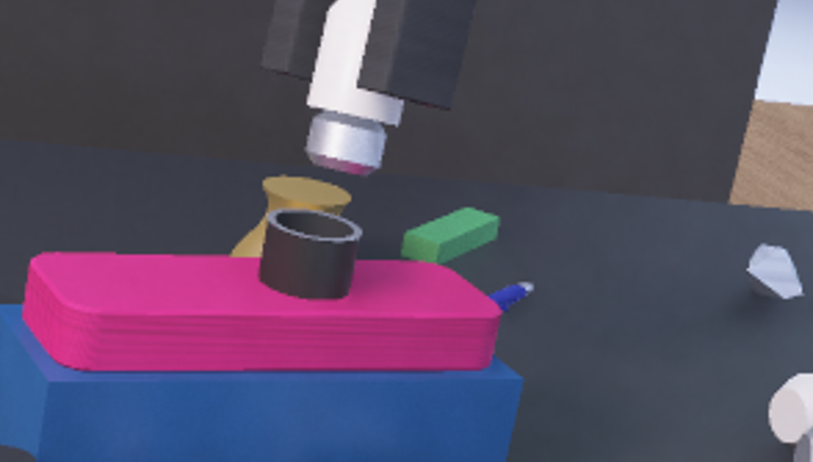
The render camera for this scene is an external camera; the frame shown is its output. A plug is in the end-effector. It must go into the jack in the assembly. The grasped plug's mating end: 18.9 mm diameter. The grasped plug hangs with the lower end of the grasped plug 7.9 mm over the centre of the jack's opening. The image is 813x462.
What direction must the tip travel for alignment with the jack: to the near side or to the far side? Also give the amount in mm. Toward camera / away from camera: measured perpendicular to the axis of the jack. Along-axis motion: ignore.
Hard to tell from this view: somewhere between 32.0 mm to the near side and 22.0 mm to the near side. A closer look or another angle would help.
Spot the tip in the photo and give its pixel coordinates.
[339, 170]
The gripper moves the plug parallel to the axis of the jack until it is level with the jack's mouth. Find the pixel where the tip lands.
[334, 200]
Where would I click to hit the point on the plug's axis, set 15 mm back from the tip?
[353, 111]
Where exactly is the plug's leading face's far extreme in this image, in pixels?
[339, 169]
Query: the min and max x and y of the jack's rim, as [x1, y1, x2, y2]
[275, 211, 353, 238]
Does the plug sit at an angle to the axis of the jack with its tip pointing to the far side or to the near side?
near side
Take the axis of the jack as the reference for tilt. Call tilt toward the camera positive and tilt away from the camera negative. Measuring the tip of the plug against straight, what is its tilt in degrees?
+14°
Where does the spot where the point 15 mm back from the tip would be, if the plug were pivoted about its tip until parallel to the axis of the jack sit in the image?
[350, 112]
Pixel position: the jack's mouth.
[314, 224]
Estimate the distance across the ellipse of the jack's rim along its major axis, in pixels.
80
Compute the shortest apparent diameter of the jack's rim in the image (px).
23
